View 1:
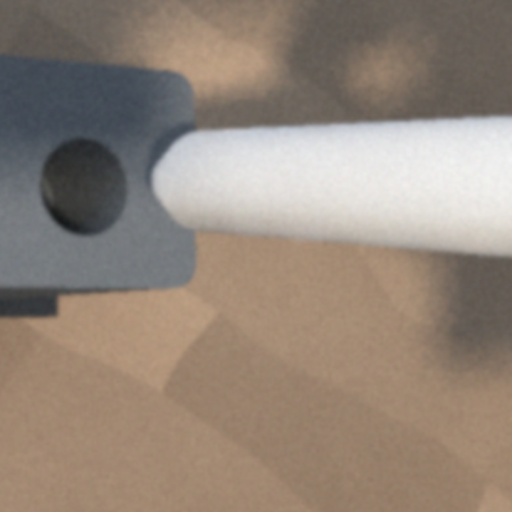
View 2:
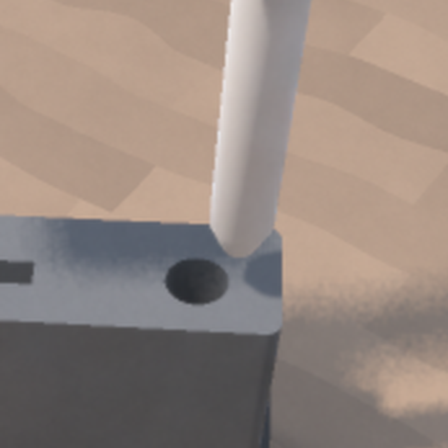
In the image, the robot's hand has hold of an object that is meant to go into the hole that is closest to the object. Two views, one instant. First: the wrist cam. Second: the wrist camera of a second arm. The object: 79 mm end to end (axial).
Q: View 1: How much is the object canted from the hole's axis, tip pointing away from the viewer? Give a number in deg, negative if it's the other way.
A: 2
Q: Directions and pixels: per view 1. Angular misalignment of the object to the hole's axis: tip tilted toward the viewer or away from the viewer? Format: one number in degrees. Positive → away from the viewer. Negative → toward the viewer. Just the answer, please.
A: 2
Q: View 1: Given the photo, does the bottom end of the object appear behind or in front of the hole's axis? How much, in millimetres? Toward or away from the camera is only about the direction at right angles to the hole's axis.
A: Behind, 6.5 mm
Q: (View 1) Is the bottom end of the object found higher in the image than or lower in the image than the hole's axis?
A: Lower
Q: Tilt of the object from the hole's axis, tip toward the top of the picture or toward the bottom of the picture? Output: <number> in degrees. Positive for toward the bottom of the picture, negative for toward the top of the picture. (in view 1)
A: -6
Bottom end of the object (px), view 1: (174, 181)
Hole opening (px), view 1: (84, 187)
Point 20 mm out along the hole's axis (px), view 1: (165, 169)
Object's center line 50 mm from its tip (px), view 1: (463, 185)
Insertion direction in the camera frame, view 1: [-0.48, 0.00, 0.88]
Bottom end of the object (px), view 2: (238, 244)
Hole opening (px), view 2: (196, 281)
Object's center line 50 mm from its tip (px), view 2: (267, 30)
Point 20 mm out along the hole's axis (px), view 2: (204, 201)
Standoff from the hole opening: 10.1 mm
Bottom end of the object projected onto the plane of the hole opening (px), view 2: (233, 283)
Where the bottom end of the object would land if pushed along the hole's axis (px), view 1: (134, 189)
